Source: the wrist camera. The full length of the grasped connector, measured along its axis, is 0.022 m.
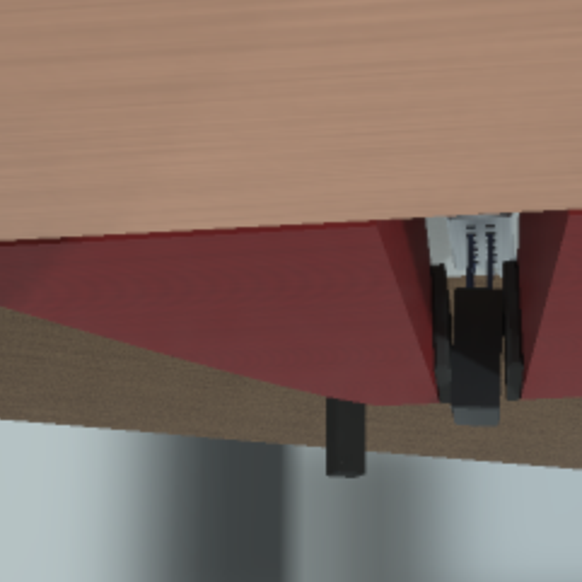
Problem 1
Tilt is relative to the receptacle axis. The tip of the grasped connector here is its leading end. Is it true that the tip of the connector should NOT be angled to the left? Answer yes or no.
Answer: no
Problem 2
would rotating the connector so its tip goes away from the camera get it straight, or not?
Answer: yes
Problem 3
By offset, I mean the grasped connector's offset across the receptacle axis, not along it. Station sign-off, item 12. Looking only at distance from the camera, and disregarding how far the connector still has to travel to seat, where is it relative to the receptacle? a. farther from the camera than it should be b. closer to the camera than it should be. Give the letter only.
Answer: b
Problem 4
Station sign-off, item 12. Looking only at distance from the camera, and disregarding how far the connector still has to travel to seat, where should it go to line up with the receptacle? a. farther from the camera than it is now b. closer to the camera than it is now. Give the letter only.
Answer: a
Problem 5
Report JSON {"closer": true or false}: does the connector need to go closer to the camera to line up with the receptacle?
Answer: {"closer": false}
